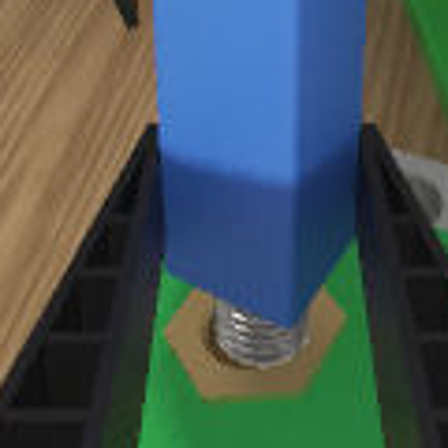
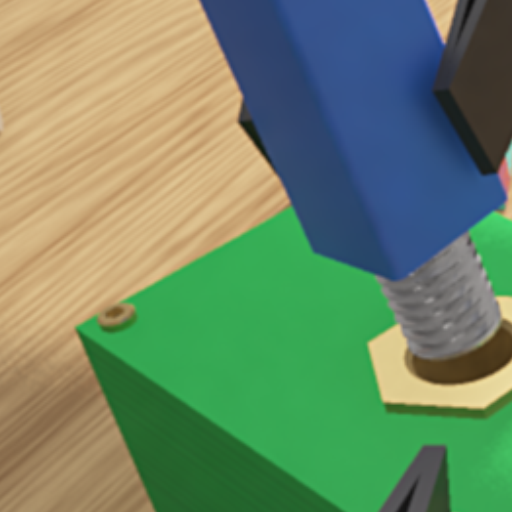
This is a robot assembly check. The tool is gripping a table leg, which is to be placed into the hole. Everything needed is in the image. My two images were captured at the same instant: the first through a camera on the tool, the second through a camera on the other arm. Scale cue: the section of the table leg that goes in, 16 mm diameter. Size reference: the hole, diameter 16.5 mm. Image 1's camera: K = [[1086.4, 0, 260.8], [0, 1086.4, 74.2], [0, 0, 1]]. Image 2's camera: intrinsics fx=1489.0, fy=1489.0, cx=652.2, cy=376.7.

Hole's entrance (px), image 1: (253, 323)
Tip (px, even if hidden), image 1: (262, 330)
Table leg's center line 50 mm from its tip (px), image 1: (262, 105)
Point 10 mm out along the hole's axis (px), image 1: (243, 286)
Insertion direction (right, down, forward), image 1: [0.16, 0.75, 0.64]
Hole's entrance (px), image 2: (463, 348)
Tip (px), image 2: (456, 331)
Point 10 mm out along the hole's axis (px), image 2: (450, 295)
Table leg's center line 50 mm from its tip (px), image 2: (330, 41)
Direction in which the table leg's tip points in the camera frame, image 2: [0.27, 0.77, 0.58]
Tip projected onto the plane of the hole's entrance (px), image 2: (457, 338)
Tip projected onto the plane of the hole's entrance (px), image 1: (263, 334)
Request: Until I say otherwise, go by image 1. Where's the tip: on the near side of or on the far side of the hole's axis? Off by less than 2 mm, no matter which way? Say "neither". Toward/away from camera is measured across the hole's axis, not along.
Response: Near side
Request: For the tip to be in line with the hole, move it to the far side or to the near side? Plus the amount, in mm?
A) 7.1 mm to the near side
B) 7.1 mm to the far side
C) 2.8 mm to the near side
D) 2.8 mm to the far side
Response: D
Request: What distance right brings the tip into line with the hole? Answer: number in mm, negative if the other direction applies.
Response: -1.1
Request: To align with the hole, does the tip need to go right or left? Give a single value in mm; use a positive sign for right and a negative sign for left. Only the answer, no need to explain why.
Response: -1.1
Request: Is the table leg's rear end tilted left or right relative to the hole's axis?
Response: Right
